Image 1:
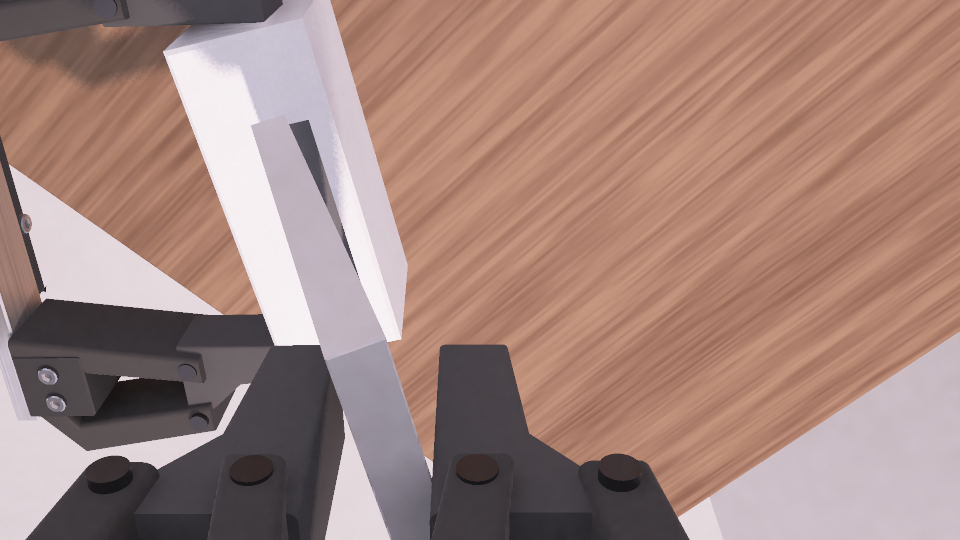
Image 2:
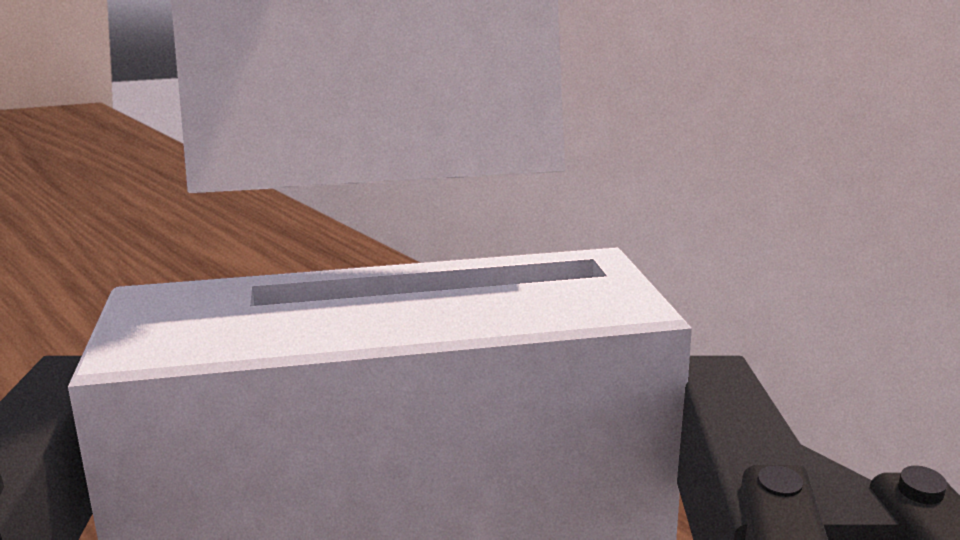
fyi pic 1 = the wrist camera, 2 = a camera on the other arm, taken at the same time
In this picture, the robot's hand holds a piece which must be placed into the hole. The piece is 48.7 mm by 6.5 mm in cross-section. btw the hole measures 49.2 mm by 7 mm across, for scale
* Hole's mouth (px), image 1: (327, 230)
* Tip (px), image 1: (307, 234)
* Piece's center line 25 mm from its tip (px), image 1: (326, 284)
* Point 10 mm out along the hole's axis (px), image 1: (321, 250)
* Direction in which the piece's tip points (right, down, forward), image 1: [-0.29, -0.39, 0.88]
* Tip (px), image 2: (380, 182)
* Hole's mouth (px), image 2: (430, 281)
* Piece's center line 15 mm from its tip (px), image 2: (373, 67)
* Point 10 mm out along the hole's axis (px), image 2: (428, 213)
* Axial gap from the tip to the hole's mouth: 15 mm
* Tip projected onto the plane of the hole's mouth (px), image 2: (386, 286)
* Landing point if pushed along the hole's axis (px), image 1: (316, 205)

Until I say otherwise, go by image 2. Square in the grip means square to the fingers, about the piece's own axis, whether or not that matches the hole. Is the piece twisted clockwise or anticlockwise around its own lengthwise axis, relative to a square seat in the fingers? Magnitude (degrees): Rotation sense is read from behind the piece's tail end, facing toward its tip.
14 degrees anticlockwise

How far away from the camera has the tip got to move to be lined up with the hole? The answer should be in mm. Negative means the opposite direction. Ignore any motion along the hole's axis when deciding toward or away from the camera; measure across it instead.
1

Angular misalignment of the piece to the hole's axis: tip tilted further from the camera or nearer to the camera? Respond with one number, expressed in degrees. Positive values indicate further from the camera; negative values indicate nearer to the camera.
-15

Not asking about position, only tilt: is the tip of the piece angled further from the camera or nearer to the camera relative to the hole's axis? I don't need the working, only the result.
Nearer

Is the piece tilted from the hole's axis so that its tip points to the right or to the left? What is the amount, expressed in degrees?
1 degree right

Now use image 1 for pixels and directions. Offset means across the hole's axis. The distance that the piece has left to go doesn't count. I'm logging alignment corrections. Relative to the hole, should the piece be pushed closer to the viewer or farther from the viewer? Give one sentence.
It should be pushed farther from the viewer.
